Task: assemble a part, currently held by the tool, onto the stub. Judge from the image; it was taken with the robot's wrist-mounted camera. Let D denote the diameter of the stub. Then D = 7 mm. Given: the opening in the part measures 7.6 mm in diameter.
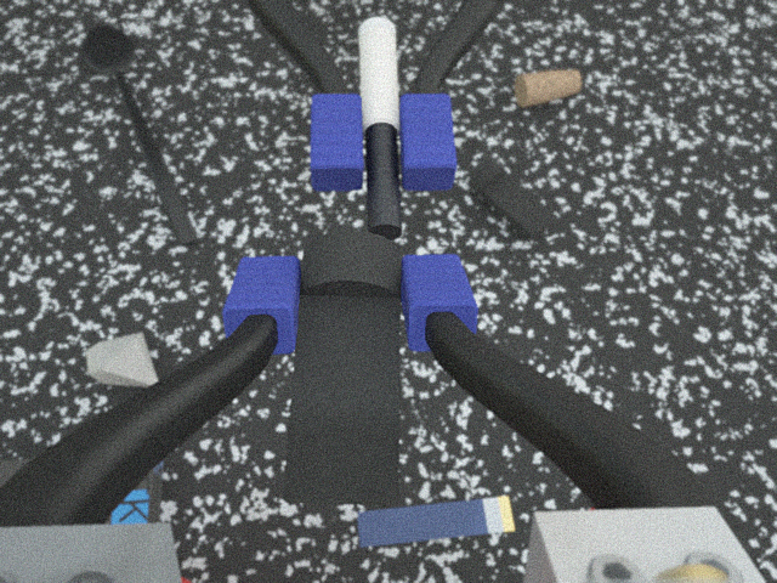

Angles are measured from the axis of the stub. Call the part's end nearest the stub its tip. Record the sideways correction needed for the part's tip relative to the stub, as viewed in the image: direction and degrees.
Left, 3°
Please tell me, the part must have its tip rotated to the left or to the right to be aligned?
To the left.
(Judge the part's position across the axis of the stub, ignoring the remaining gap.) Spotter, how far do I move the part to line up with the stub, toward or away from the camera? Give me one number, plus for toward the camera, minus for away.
-9.5 mm
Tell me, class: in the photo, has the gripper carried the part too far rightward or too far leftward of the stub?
It has carried it too far leftward.
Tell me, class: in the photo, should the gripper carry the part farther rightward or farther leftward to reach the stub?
It should carry it farther rightward.
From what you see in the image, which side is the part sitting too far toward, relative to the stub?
The left
